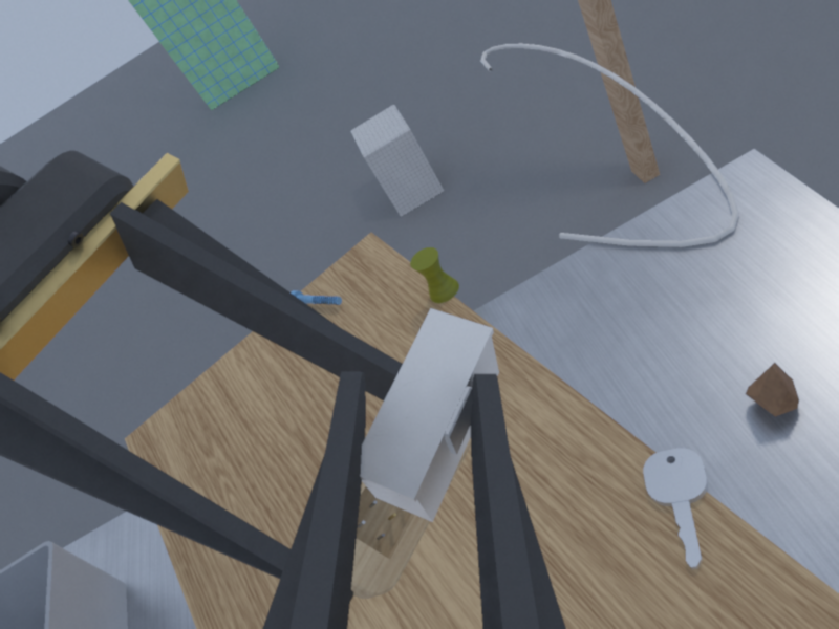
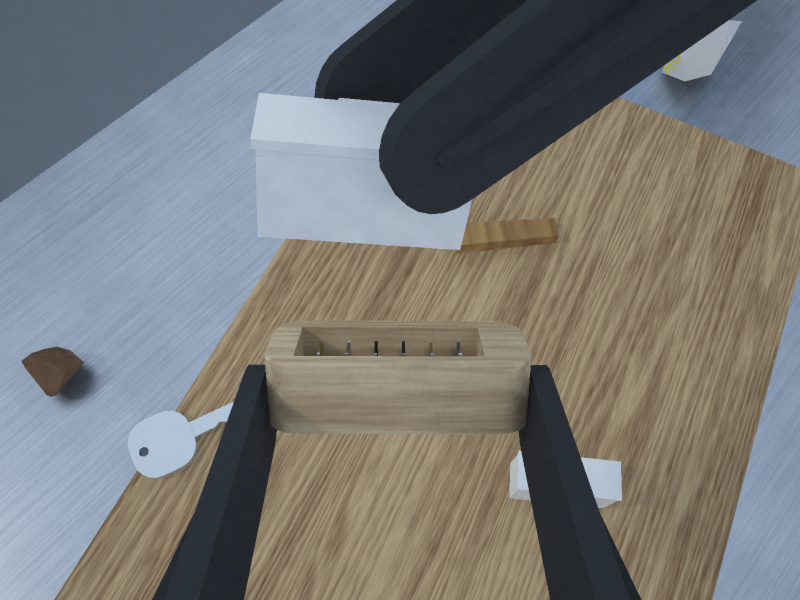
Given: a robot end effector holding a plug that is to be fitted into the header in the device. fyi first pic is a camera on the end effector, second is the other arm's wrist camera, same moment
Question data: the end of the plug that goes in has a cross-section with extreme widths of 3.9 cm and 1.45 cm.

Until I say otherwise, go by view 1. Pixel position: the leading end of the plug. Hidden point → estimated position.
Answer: [439, 433]
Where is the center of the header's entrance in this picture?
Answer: [403, 477]
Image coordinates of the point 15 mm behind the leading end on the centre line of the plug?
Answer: [428, 409]
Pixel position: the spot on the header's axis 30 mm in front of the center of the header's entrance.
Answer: [432, 451]
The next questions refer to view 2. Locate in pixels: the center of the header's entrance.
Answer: [389, 341]
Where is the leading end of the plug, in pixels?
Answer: [360, 220]
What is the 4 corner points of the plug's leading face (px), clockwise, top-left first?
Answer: [264, 191], [452, 205], [459, 251], [257, 237]
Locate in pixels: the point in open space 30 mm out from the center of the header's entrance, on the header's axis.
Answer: [389, 203]
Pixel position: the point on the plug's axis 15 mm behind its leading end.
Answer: [367, 157]
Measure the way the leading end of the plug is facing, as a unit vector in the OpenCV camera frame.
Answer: [-0.13, 0.69, 0.71]
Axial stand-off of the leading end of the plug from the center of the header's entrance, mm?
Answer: 26.6 mm
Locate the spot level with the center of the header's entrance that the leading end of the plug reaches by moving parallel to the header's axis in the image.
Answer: [362, 341]
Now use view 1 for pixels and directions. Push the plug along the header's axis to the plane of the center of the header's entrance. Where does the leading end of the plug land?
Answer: [413, 458]
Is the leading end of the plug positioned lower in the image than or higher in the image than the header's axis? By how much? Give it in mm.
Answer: 5.2 mm higher
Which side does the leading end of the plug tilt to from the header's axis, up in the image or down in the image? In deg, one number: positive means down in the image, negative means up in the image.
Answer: 5
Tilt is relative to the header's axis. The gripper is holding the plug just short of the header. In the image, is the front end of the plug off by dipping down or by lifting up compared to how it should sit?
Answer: down
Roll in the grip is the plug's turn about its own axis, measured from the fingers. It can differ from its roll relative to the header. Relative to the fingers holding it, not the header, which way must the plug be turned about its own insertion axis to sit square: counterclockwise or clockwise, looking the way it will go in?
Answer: Counterclockwise
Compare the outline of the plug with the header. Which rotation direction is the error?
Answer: Counterclockwise
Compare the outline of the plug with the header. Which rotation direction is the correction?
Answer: Clockwise
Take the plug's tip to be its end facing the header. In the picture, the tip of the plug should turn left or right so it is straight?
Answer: left
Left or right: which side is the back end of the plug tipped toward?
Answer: Left
